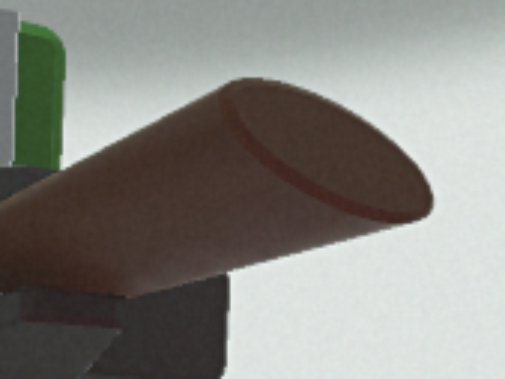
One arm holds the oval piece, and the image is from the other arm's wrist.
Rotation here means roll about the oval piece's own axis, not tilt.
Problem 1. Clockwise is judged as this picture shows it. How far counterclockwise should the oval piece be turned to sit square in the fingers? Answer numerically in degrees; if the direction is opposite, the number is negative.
16
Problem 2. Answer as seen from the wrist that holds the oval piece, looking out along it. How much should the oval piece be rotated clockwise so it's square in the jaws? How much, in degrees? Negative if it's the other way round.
16
